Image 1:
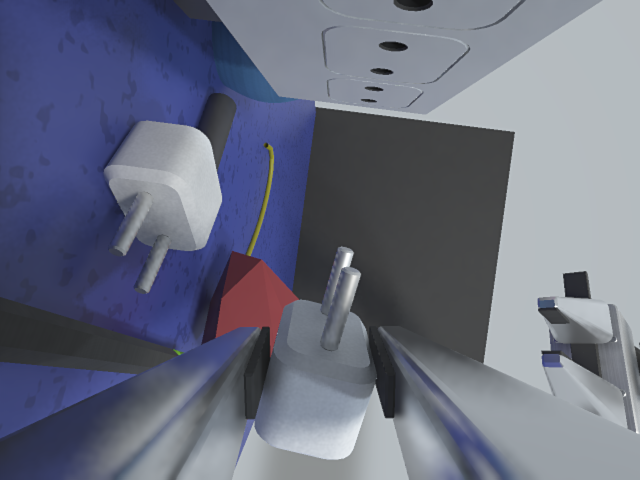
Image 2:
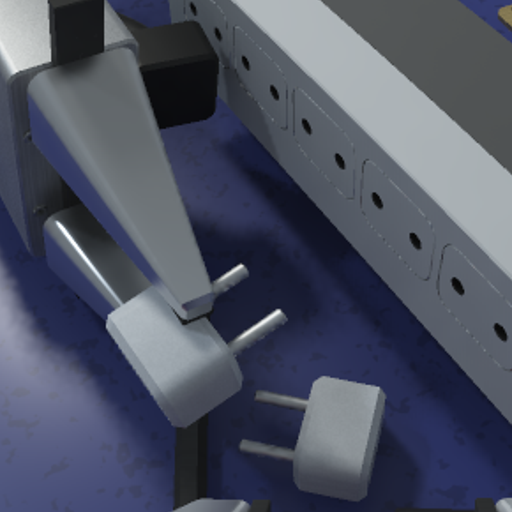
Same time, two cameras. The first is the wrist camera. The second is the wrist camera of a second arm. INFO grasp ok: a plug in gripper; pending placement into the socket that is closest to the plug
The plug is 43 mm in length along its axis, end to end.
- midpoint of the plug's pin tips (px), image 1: (348,258)
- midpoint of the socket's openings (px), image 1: (386,60)
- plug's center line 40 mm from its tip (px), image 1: (306,400)
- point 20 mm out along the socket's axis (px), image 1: (373,151)
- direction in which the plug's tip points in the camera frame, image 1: [0.26, -0.94, -0.21]
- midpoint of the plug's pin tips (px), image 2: (264,291)
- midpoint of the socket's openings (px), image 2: (396,220)
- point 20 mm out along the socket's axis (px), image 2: (341,250)
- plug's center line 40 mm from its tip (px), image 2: (147,371)
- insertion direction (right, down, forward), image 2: [0.81, -0.46, 0.38]
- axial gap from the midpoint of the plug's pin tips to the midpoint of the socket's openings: 45.5 mm
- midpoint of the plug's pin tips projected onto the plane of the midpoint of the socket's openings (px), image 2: (392,222)
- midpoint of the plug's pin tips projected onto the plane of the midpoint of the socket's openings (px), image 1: (377,57)
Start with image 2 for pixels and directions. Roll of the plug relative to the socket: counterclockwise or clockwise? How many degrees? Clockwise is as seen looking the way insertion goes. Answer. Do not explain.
clockwise, 2.6°
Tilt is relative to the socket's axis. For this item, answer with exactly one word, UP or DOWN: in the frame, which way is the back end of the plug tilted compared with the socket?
DOWN
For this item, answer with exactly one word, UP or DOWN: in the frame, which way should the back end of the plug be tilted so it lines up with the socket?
UP
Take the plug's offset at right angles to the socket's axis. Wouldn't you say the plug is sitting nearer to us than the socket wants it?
No
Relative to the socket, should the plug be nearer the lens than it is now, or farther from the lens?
Nearer
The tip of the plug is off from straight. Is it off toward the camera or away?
toward
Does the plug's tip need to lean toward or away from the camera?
It needs to lean away from the camera.
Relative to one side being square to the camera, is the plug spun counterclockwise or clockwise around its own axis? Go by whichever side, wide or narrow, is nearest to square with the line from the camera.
counterclockwise
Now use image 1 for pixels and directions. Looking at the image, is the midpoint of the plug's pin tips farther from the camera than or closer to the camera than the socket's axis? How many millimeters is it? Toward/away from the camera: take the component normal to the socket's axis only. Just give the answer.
closer, 1.6 mm
